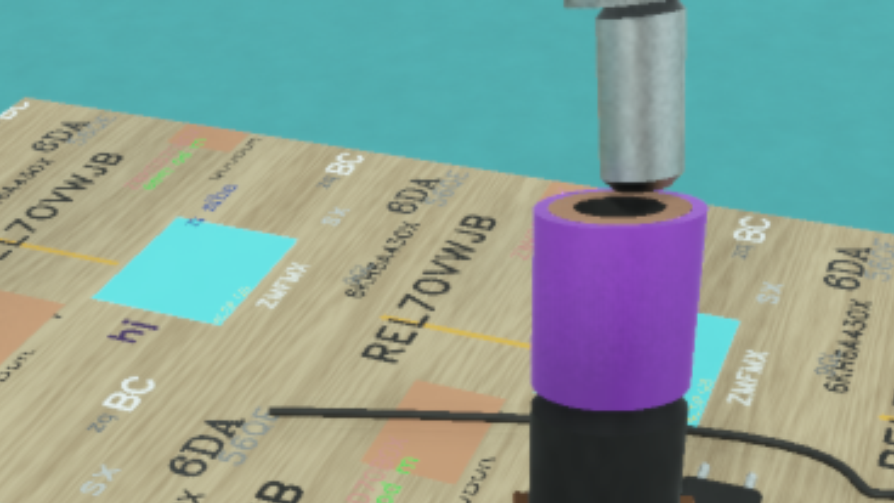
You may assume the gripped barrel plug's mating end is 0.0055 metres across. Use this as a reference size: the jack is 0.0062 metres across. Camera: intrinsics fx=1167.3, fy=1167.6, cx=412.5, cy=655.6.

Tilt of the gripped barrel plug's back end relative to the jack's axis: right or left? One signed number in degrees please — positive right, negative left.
-5
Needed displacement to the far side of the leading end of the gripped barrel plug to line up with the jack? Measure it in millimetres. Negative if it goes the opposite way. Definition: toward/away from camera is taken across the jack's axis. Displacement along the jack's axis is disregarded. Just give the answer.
-0.8
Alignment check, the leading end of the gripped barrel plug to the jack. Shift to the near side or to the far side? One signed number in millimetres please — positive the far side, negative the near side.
-0.8
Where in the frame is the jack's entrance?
[619, 207]
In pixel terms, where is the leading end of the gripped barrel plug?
[642, 186]
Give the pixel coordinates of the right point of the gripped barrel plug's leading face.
[671, 183]
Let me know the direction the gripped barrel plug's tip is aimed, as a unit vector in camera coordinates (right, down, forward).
[0.12, 0.84, 0.53]
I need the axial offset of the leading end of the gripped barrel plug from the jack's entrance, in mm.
1.1
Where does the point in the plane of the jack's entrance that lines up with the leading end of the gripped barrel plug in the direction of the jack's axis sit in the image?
[641, 204]
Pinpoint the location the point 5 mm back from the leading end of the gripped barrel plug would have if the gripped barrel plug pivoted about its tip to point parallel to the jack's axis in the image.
[647, 103]
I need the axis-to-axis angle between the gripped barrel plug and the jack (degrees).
5
